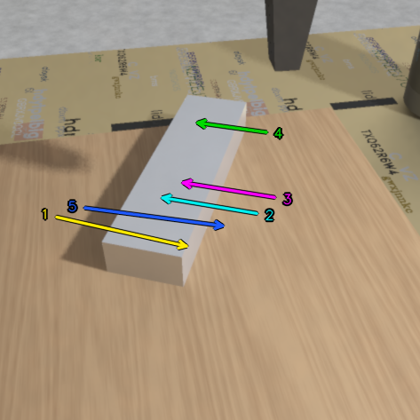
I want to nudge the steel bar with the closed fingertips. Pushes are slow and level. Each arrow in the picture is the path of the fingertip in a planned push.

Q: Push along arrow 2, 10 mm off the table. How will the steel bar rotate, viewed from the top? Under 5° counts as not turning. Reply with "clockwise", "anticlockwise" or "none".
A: clockwise

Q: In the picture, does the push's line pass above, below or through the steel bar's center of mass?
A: Below it

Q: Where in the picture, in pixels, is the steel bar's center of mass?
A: (185, 176)

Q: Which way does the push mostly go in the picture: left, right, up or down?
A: left

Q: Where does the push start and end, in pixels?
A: From (256, 213) to (162, 197)
